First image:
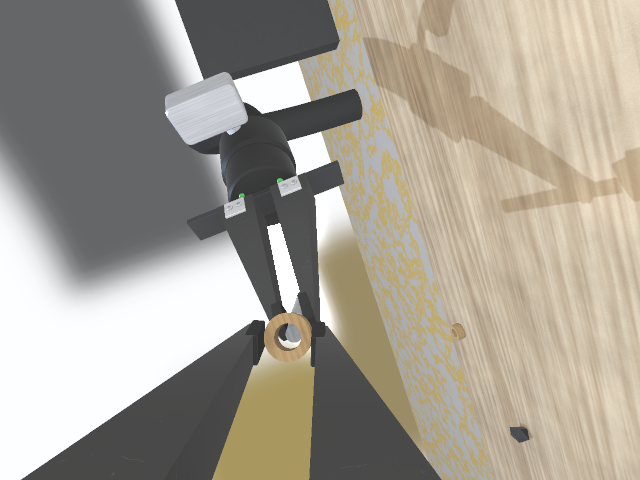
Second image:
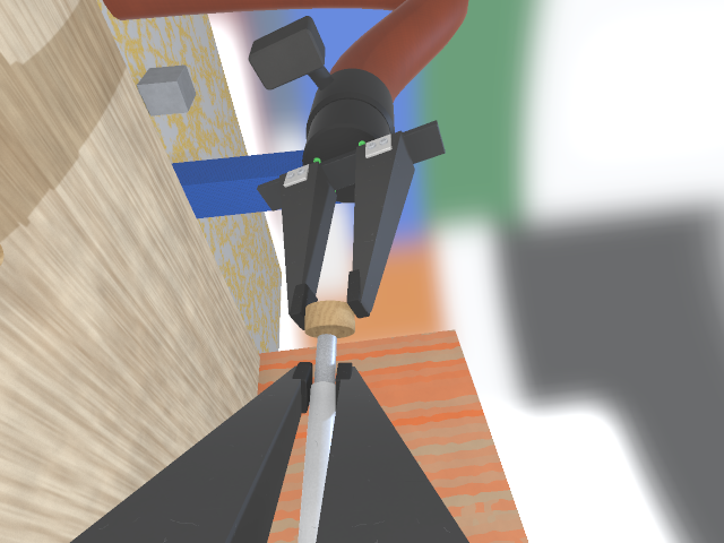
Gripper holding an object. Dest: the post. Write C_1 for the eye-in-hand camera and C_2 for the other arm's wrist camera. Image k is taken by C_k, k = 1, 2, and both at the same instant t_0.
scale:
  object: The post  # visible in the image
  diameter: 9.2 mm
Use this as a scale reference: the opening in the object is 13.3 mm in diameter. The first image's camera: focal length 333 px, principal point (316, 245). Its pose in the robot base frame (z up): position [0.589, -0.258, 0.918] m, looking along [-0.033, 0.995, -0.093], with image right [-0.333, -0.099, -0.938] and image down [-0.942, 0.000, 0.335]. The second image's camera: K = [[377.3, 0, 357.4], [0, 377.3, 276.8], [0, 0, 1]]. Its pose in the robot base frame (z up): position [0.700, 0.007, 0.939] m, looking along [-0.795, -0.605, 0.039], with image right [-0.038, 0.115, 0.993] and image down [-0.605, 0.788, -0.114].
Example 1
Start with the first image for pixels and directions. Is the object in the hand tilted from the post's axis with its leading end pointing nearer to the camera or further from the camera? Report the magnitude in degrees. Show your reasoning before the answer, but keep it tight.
Leading end at (290, 335)
10 mm back along its center line: (288, 336)
If it were straight, that would be at (289, 341)
The difference has a component of 4.0 px nearer to the camera
At about 1.99 px/mm, that's 4.0 / 1.99 = 2.0 mm
Its back end leans asin(2.0 / 10) = 12° that way, so its leading end points further from the camera
Answer: 12° further
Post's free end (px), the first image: (294, 334)
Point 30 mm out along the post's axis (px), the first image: (288, 354)
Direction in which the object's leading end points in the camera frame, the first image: [0.06, 0.19, 0.98]
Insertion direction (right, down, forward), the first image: [0.02, -0.04, 1.00]
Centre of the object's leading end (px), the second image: (330, 332)
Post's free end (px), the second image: (327, 338)
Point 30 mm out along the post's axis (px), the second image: (330, 286)
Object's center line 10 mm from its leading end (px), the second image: (330, 312)
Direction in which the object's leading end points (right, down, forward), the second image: [0.03, 0.91, -0.41]
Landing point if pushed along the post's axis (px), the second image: (329, 337)
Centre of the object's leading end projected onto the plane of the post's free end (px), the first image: (291, 333)
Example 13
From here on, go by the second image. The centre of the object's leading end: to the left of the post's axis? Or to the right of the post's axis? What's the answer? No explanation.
Right
